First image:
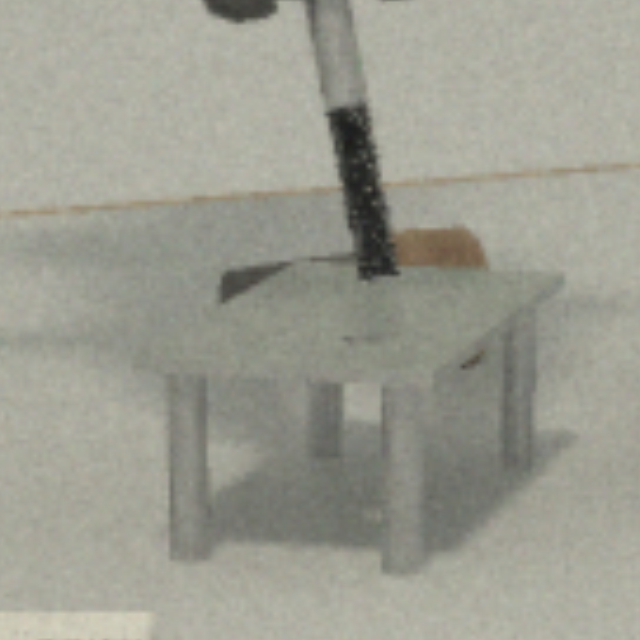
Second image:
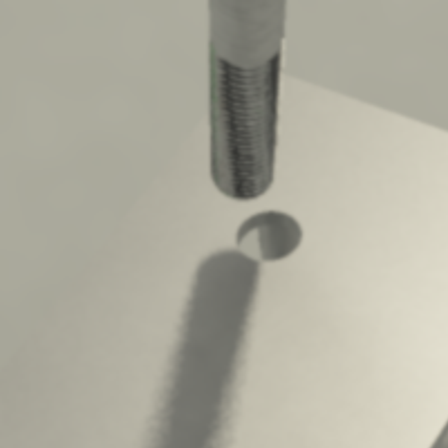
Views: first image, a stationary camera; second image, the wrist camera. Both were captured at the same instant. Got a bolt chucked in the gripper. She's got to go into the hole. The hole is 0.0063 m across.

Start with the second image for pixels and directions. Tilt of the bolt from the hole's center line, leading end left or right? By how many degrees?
left, 5°
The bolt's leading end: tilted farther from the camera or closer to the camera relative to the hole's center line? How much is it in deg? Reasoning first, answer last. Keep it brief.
If it were straight, the bolt would be seen about 45° from end-on
It's seen about 28° from end-on
Its upper end leans 45 - 28 = 17° closer to the camera, so its leading end points farther from the camera
=> farther, 17°
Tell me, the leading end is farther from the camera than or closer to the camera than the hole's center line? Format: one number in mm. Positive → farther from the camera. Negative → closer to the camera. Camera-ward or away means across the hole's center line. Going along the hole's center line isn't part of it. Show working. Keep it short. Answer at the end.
The second image: leading end at [243, 172], hole at [269, 236]
The first image: leading end at [380, 281], hole at [365, 339]
Let g be the gap along the axis, d the offset away from the second image's camera, and s the offset to the right in the second image
s ≈ -1.6 mm
In the second image it looks 5.9 mm out along the axis: 0.68 g + 0.74 d + 0.01 s = 5.9
In the first image it looks 7.3 mm out along the axis: 0.98 g - 0.17 d - 0.07 s = 7.3
Solving: g = 7.5 mm, d = 1.1 mm
=> 1.1
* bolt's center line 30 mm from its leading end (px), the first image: [336, 50]
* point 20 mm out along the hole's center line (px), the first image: [365, 183]
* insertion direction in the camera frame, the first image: [-0.01, 0.98, 0.22]
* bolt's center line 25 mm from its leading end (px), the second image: [247, 15]
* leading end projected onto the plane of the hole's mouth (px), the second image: [251, 229]
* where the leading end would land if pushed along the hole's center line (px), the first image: [380, 339]
